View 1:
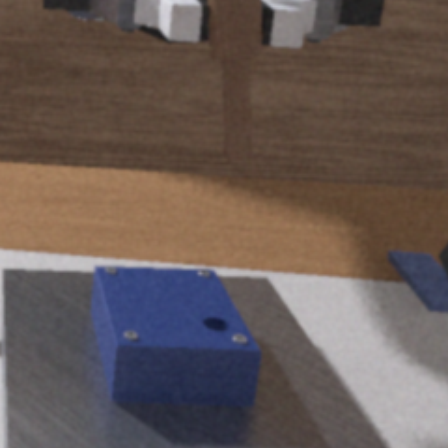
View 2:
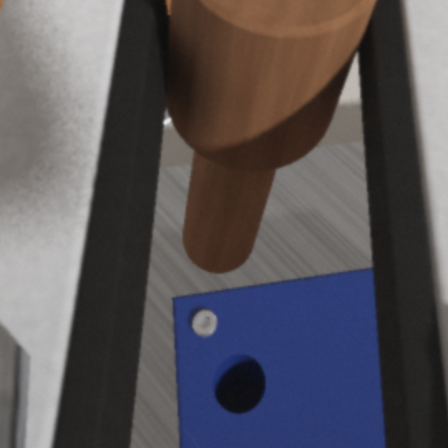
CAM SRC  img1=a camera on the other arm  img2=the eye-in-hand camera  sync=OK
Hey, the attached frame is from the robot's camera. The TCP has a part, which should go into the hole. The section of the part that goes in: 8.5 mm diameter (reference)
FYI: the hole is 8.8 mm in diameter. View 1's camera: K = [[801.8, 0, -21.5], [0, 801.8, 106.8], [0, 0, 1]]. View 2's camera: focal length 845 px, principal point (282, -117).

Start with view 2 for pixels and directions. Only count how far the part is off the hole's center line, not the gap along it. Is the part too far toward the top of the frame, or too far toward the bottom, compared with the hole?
Too far toward the top

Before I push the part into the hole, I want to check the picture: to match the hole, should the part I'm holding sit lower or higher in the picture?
lower

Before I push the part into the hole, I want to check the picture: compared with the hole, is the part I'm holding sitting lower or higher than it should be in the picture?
higher

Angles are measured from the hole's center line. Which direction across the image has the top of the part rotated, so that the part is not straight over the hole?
Right
